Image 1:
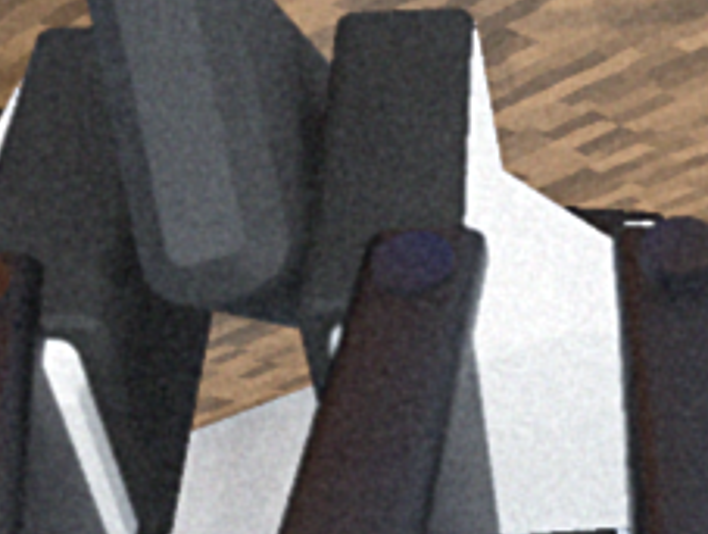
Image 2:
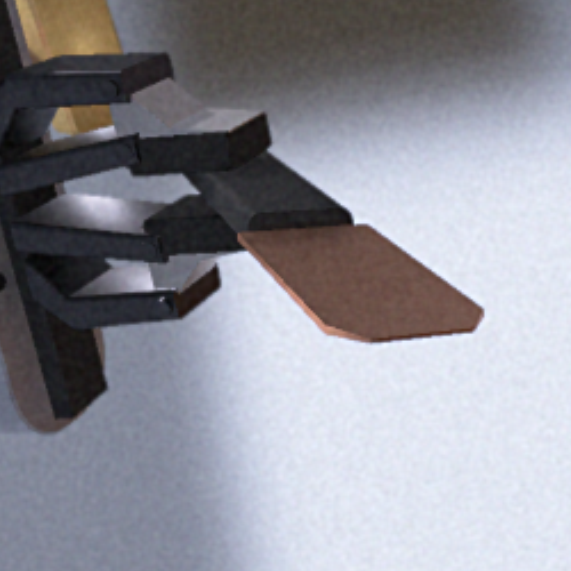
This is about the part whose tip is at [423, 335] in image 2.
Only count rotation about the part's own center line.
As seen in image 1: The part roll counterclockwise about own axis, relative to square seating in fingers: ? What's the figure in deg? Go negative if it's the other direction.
11
